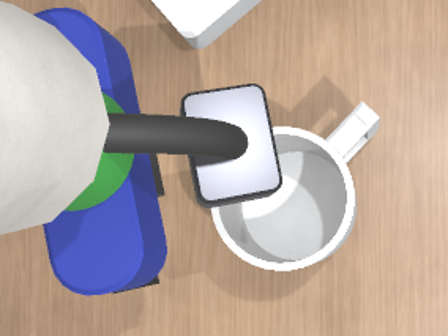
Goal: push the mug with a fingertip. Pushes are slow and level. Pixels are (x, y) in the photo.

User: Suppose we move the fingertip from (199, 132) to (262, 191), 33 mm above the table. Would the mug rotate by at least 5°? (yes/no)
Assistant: yes
